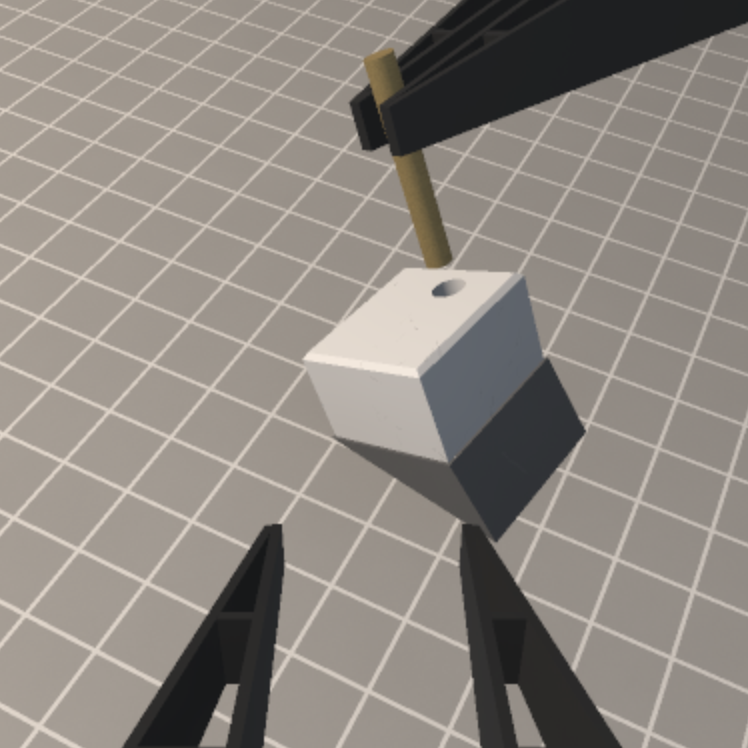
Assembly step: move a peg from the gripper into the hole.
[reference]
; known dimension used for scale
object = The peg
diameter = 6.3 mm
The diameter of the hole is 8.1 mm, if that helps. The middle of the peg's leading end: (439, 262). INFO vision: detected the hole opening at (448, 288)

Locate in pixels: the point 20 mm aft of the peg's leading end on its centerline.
(414, 176)

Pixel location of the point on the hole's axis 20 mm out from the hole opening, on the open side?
(424, 205)

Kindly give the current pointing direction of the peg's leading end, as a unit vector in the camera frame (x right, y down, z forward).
[0.32, 0.73, 0.61]

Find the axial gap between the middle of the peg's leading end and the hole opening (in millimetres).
6.5

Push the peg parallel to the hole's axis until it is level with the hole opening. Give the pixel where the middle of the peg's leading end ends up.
(446, 287)

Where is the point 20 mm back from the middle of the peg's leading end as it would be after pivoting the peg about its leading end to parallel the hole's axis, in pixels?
(413, 176)

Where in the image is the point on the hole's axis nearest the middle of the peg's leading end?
(441, 262)

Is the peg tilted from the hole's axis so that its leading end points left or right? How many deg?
0.1 deg left
